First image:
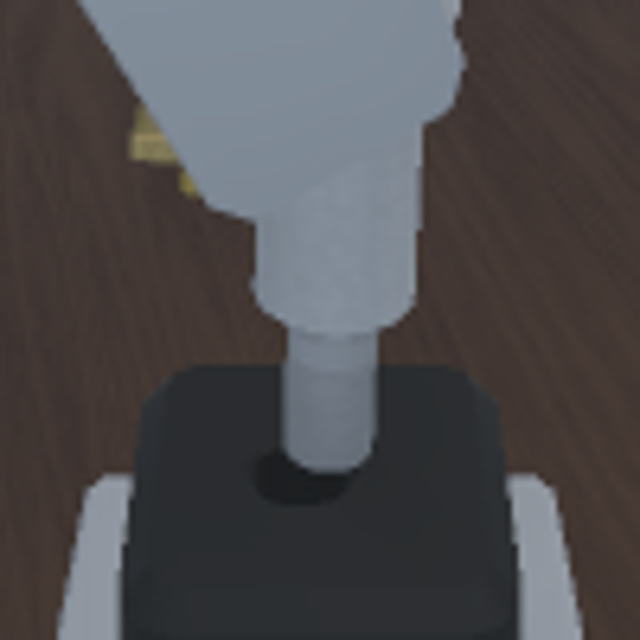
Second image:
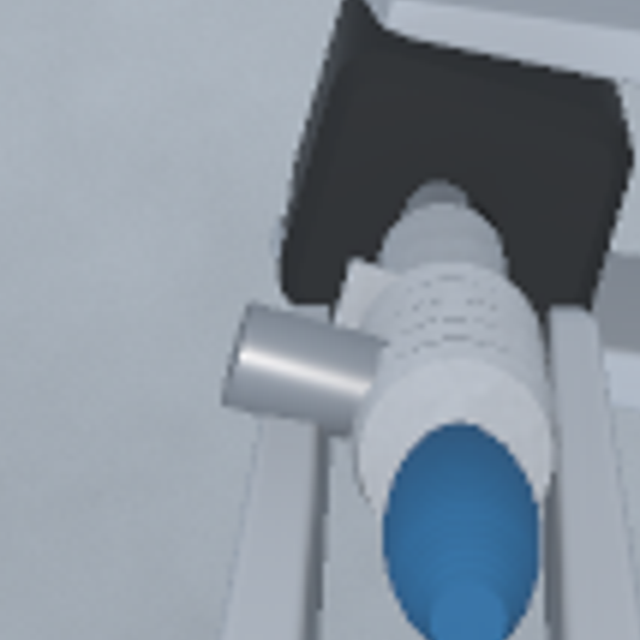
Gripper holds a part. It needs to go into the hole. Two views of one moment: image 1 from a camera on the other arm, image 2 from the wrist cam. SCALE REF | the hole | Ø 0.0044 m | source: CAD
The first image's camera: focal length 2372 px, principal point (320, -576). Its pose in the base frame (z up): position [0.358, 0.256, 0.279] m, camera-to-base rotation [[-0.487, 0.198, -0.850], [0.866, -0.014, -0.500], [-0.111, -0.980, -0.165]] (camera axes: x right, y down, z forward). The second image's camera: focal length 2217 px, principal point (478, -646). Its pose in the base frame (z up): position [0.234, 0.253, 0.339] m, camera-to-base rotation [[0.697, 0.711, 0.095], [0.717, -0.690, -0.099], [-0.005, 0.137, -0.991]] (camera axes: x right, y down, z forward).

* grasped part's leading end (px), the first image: (327, 445)
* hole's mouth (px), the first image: (300, 471)
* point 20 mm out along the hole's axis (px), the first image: (300, 27)
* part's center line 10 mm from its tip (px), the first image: (336, 232)
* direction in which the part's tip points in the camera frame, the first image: [-0.04, 0.98, 0.18]
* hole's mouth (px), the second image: (457, 238)
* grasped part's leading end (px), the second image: (438, 214)
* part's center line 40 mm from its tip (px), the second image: (467, 604)
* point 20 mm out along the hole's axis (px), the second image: (462, 414)
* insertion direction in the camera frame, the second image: [-0.02, -0.03, 1.00]
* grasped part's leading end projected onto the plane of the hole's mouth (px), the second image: (437, 212)
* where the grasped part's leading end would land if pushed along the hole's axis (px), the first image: (327, 450)

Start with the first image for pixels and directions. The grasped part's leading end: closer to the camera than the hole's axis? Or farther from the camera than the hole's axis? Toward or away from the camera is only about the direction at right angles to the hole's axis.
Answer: farther

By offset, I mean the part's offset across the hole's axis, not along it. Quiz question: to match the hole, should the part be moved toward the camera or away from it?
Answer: Toward it

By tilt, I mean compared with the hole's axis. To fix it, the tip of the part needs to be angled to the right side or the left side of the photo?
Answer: It needs to be angled to the right side.
